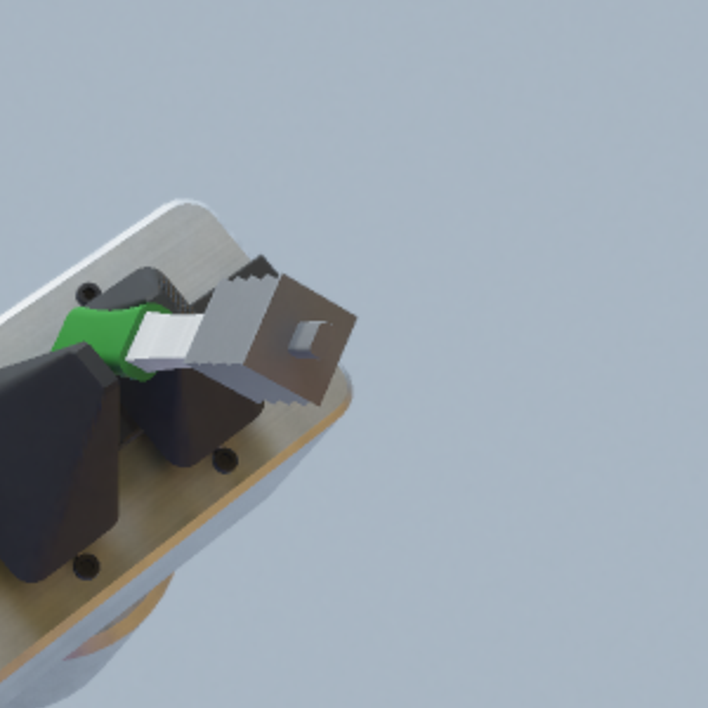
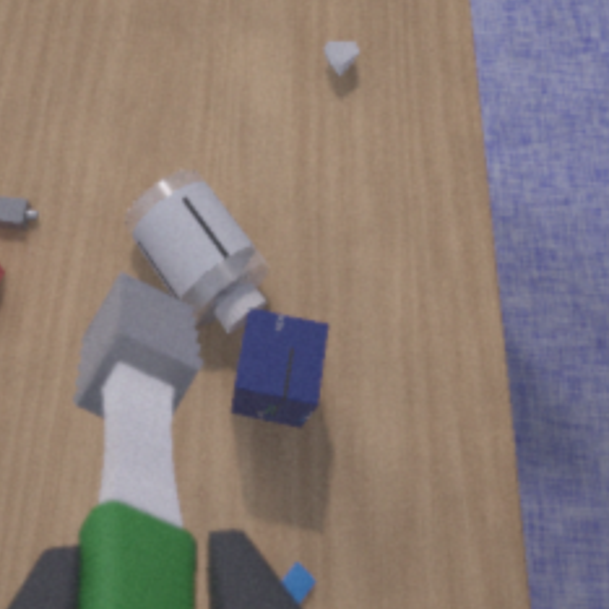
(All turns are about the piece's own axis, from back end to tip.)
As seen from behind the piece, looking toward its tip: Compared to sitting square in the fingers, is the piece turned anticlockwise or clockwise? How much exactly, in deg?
31° clockwise
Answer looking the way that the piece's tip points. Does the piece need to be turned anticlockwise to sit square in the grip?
Yes
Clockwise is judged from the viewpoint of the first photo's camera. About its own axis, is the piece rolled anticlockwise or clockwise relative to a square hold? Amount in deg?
31° anticlockwise
